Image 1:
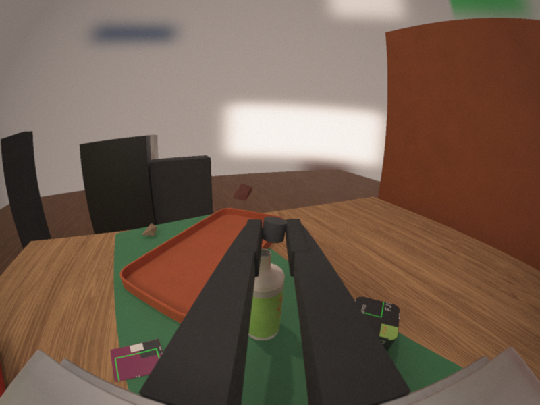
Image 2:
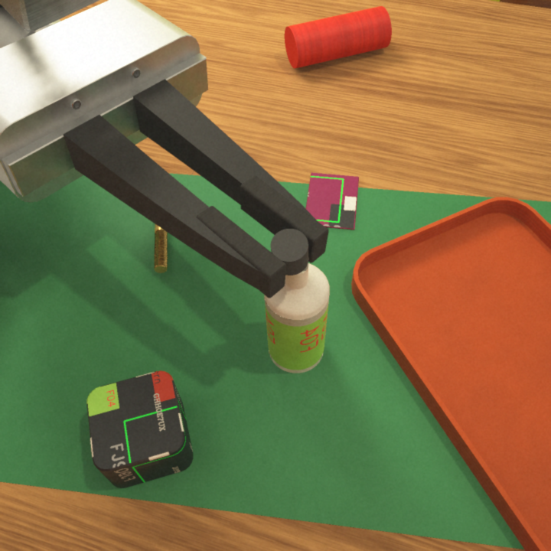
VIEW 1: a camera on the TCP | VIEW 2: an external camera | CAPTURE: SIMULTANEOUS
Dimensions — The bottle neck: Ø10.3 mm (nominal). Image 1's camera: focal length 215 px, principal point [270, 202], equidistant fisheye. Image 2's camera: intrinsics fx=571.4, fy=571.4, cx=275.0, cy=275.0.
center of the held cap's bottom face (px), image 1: [272, 238]
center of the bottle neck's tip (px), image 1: [263, 252]
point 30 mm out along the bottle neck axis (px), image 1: [264, 210]
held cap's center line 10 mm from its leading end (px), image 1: [275, 224]
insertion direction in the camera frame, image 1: [-0.03, 0.95, 0.31]
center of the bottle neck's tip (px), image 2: [296, 264]
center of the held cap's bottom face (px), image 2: [290, 259]
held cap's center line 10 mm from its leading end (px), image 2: [289, 248]
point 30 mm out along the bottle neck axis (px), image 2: [297, 220]
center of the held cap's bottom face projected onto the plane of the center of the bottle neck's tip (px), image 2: [290, 273]
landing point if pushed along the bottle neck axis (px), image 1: [271, 251]
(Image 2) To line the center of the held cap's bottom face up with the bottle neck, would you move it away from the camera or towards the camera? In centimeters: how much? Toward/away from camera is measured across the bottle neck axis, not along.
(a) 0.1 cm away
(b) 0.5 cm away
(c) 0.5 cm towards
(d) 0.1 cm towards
b
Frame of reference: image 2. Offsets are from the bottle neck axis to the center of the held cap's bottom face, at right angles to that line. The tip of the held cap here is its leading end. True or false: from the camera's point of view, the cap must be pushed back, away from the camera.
True
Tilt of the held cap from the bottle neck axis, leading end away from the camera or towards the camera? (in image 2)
away
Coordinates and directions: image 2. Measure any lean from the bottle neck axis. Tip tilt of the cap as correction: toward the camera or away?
As correction, the tip should be tilted 9° toward the camera.
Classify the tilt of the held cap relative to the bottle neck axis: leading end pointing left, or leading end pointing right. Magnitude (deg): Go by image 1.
8 degrees left
